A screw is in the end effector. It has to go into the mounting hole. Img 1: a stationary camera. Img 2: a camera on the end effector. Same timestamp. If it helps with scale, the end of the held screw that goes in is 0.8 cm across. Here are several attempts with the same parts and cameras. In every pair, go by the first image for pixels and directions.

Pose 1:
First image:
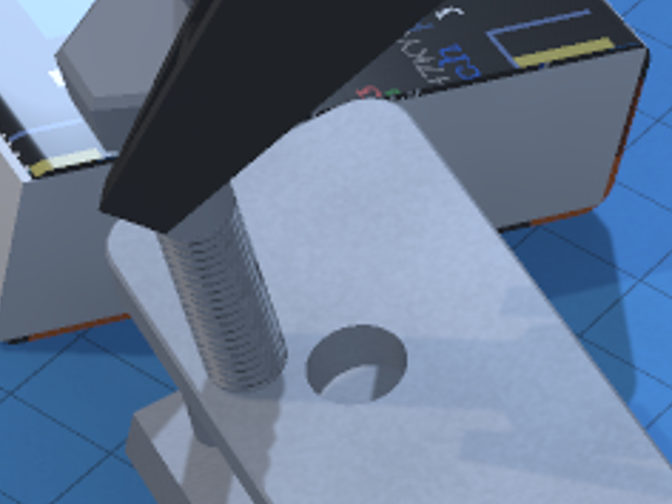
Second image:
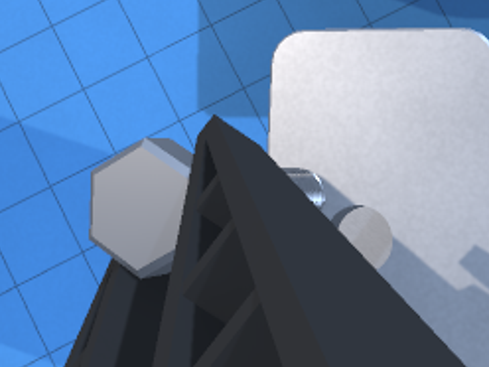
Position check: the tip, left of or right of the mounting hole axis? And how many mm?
9.5 mm left
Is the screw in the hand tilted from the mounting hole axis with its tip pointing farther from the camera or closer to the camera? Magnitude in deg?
4° farther
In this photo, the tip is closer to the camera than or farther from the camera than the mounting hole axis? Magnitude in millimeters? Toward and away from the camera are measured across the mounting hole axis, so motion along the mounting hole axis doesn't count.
3.3 mm farther

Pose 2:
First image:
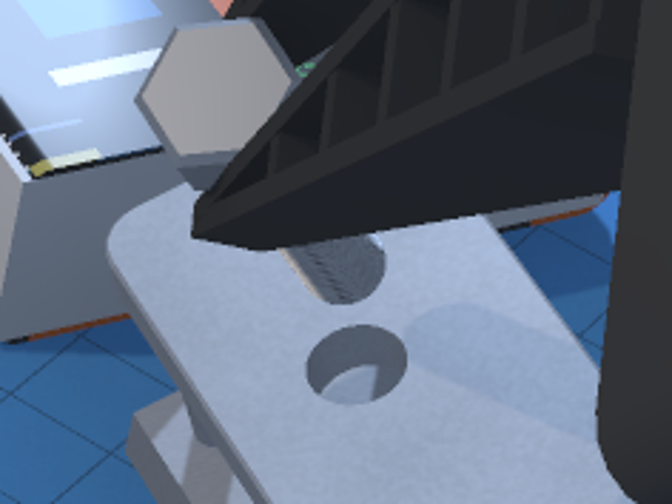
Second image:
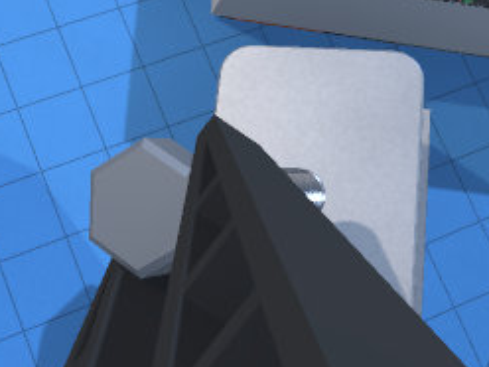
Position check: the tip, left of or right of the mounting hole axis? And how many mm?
1.2 mm right
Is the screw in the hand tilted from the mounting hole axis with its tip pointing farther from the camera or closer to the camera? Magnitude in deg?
20° farther
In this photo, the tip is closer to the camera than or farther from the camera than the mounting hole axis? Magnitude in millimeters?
2.8 mm farther

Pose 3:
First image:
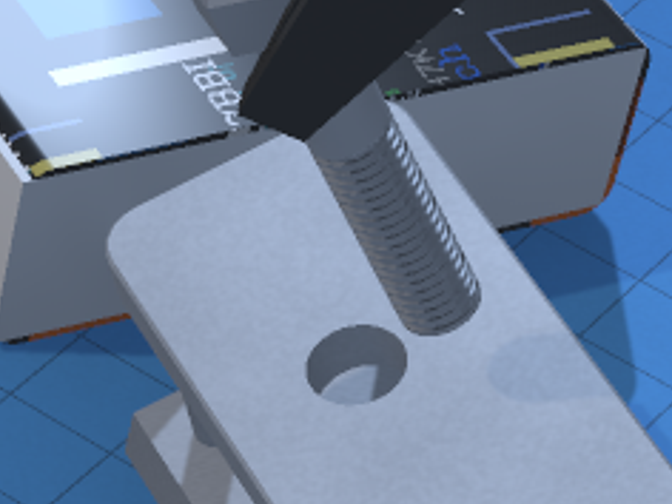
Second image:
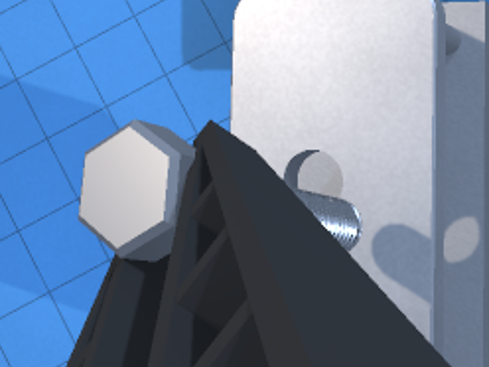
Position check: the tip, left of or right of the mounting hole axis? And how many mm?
8.6 mm right
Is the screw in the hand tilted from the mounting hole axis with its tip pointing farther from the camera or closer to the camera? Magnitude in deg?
4° closer
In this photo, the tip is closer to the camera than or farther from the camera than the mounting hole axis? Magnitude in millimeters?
3.7 mm closer

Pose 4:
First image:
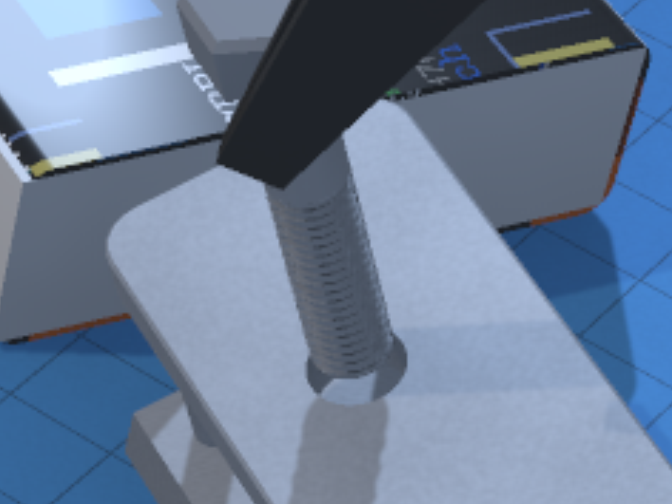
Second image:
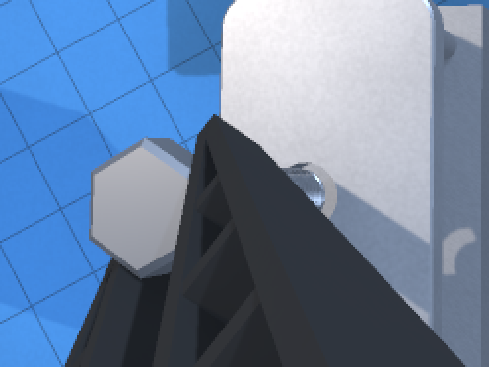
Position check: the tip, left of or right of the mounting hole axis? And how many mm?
0.0 mm
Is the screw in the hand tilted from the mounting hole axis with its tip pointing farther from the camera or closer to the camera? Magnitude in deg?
0°
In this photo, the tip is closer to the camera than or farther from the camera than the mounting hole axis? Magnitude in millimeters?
0.0 mm
